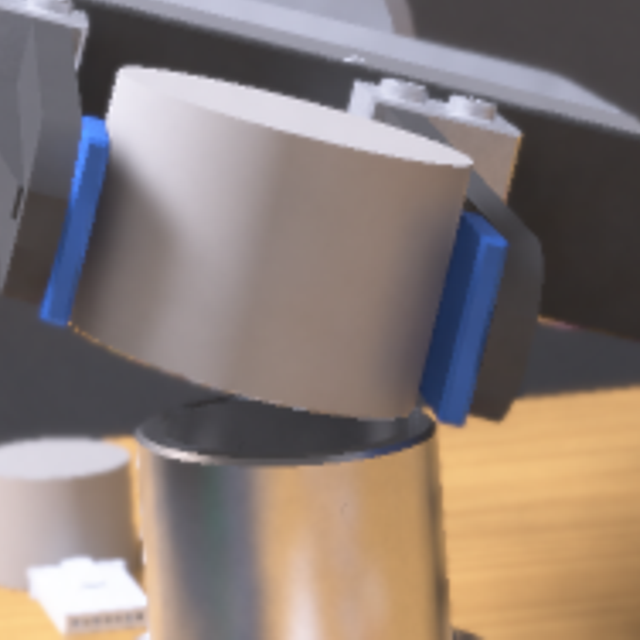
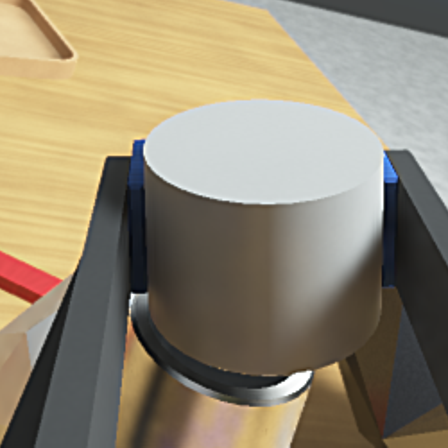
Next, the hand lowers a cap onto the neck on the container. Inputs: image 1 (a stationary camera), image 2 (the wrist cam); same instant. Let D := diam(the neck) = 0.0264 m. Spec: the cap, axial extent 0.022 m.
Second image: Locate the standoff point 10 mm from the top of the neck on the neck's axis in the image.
[244, 265]
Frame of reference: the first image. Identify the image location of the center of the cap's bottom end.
[235, 359]
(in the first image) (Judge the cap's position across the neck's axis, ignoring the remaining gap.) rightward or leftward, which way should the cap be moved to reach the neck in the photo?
rightward
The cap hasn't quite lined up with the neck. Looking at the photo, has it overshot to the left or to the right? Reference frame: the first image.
It has overshot to the left.
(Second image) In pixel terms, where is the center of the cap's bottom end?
[263, 297]
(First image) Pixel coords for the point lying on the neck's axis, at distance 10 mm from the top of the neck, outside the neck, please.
[276, 310]
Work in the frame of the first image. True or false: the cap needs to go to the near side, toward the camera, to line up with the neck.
False
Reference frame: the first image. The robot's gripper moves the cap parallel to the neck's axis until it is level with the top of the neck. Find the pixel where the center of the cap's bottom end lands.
[240, 426]
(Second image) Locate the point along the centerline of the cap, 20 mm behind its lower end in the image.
[262, 160]
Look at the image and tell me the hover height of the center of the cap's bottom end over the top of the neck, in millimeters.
5.9 mm
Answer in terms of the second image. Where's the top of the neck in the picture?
[223, 329]
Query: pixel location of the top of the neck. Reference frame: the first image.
[284, 423]
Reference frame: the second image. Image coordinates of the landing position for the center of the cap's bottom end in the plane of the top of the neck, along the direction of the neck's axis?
[250, 334]
